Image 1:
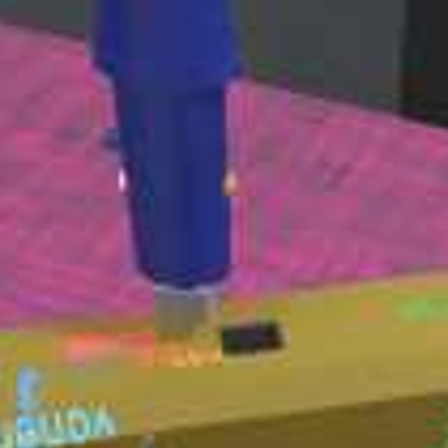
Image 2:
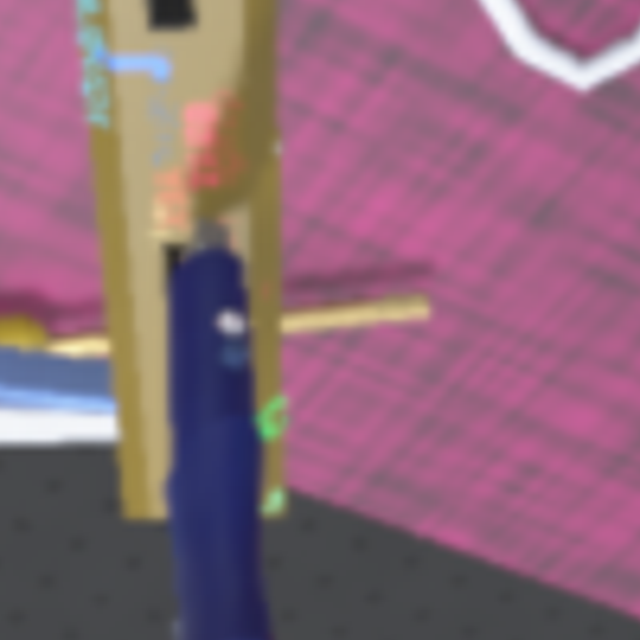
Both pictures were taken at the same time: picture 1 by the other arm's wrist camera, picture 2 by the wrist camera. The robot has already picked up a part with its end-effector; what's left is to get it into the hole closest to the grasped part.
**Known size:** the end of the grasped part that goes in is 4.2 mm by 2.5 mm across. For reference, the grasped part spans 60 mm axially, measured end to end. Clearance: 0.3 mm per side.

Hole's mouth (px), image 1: x=250, y=338
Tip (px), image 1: x=187, y=310
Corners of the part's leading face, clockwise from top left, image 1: x=166, y=297, x=215, y=304, x=208, y=324, x=158, y=317
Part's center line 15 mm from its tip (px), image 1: x=174, y=159
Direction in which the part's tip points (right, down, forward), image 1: [0.02, 0.62, 0.78]
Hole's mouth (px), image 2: x=185, y=270
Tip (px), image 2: x=204, y=241
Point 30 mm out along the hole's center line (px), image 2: x=182, y=571
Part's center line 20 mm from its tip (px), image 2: x=213, y=438
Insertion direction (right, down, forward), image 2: [-0.02, -0.80, 0.60]
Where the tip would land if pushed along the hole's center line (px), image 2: x=204, y=218
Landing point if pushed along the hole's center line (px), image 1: x=189, y=332

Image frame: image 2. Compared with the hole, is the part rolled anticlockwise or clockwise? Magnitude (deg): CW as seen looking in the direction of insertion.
Clockwise, 22.9 degrees

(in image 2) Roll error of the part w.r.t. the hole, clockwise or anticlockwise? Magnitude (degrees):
Clockwise, 22.9 degrees

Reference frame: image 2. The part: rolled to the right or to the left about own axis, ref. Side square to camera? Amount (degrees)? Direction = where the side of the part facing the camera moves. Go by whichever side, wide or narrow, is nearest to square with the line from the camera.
Unclear from this view: somewhere between 15.0 degrees right and 51.0 degrees right. I'd look again from closer, or from another side.

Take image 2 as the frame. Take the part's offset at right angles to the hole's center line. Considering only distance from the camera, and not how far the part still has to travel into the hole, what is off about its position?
It is too close to the camera

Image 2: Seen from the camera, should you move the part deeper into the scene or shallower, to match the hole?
Deeper

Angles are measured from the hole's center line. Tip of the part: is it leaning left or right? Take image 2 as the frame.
Left.

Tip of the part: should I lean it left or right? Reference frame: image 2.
Right.

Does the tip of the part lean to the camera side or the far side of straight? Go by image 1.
It leans to the camera side, by 1.8°.

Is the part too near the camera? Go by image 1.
No
